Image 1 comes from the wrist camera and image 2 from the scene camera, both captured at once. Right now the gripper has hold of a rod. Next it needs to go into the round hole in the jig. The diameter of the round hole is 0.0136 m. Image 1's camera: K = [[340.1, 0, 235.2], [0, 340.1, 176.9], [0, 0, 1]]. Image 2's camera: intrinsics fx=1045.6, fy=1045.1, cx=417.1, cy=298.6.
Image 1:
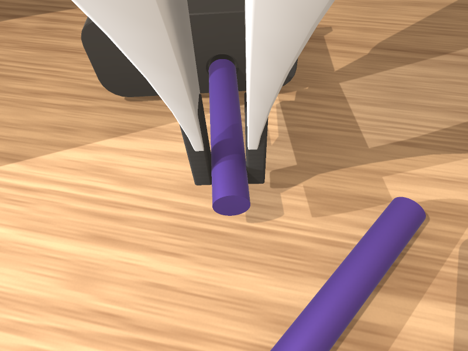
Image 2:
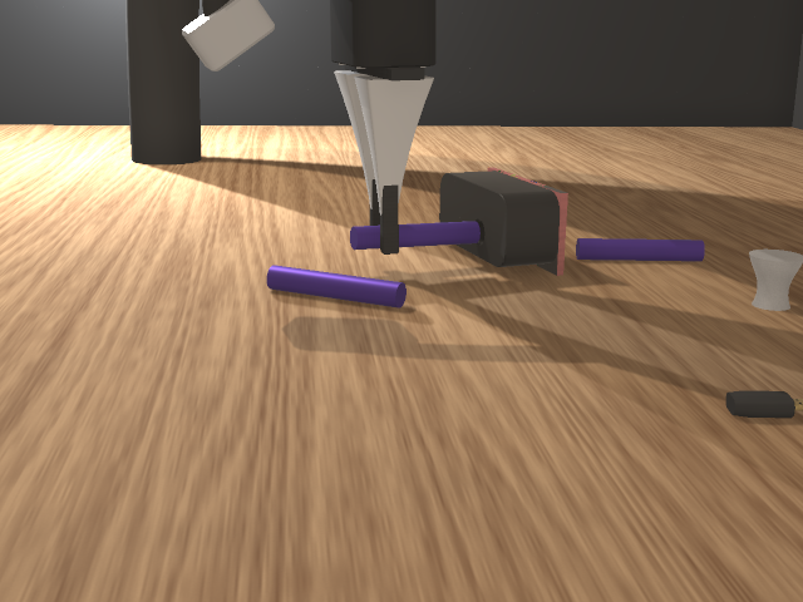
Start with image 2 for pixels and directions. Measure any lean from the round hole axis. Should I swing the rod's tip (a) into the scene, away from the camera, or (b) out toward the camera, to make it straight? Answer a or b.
b
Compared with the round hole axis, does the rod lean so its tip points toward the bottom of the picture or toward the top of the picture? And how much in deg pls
1 degree down
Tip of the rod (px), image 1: [222, 70]
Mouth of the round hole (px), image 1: [222, 67]
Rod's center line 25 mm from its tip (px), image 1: [224, 105]
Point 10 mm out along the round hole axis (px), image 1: [222, 81]
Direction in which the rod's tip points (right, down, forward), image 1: [-0.06, -0.80, 0.60]
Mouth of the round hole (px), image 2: [478, 232]
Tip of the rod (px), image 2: [475, 232]
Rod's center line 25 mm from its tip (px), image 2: [437, 234]
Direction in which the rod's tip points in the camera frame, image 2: [0.92, -0.07, 0.39]
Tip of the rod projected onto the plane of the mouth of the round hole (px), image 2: [478, 232]
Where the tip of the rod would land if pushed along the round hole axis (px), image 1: [222, 67]
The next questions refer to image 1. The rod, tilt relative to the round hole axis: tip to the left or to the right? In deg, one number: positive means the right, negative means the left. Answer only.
-2
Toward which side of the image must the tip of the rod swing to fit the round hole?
Right
